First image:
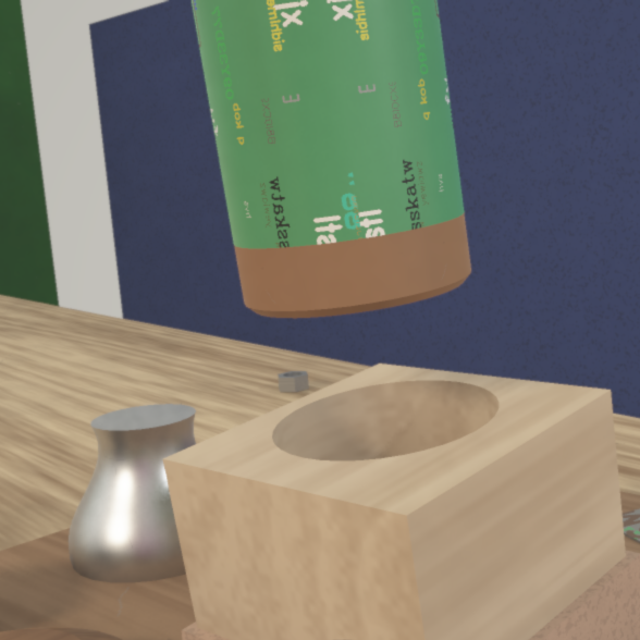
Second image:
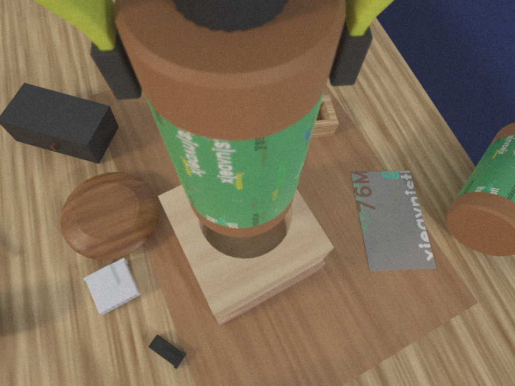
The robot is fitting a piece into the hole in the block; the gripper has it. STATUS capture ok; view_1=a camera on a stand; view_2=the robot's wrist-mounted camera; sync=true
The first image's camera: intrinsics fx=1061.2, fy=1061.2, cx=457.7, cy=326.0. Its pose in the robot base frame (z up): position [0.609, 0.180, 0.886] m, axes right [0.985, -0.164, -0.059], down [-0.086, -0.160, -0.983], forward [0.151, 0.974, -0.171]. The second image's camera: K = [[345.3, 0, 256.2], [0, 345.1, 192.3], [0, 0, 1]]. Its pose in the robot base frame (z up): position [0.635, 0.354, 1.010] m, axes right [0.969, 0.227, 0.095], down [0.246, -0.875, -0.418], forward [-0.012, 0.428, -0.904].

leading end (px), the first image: (359, 293)
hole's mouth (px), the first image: (386, 416)
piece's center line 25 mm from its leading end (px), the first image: (344, 188)
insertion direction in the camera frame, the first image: [0.12, 0.96, 0.25]
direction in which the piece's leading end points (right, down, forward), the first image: [0.13, 0.97, 0.21]
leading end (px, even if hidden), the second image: (241, 187)
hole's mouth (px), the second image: (245, 211)
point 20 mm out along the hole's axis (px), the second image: (244, 199)
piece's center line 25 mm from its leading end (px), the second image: (240, 163)
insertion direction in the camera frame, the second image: [-0.01, 0.37, 0.93]
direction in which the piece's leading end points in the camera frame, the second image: [-0.02, 0.41, 0.91]
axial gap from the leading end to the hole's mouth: 30.7 mm
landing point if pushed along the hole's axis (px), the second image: (243, 207)
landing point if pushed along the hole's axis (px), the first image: (378, 415)
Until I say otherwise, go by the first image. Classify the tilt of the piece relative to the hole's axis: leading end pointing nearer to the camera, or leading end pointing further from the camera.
nearer
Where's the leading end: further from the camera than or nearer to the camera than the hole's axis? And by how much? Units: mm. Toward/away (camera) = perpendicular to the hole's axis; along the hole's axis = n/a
further, 2.0 mm
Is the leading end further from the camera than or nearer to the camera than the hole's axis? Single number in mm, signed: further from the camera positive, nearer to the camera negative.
2.0
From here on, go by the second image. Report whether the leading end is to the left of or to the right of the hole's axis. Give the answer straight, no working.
left
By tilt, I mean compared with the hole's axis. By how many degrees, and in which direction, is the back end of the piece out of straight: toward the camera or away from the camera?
2°, away from the camera
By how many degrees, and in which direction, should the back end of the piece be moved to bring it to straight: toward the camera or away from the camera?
2°, toward the camera
